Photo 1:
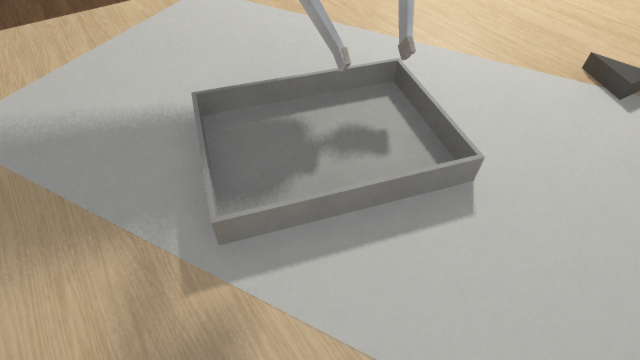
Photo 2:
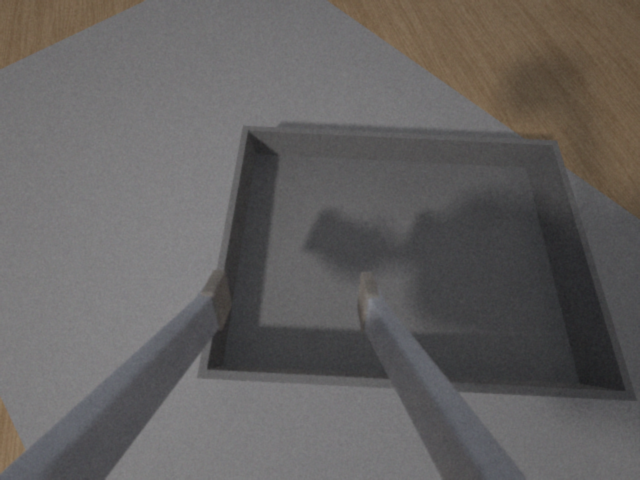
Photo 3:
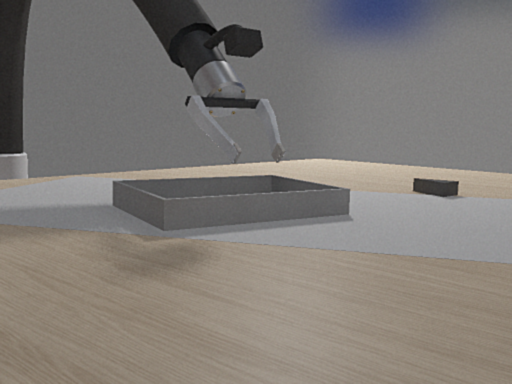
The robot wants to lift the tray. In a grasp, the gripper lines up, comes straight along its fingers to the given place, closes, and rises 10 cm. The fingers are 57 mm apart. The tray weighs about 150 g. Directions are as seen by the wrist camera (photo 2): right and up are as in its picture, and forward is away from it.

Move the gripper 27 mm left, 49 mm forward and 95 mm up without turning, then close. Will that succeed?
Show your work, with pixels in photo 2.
Open fingertips: (212, 120) and (304, 122)
Their height above the table: 40 mm
Way in: clear.
Between the pads: nothing. They close 8 mm to the side of it.
Answer: No.

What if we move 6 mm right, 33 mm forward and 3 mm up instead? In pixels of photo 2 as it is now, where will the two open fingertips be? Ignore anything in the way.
(258, 272) and (360, 273)

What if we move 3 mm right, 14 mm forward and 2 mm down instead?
(244, 286) and (361, 288)

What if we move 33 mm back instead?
(194, 307) and (373, 309)

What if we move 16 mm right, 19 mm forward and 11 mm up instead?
(272, 259) and (384, 260)

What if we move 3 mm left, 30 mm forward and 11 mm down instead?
(242, 298) and (345, 299)

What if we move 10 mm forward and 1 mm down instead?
(235, 287) and (356, 289)

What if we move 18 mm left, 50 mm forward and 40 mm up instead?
(226, 210) and (318, 211)
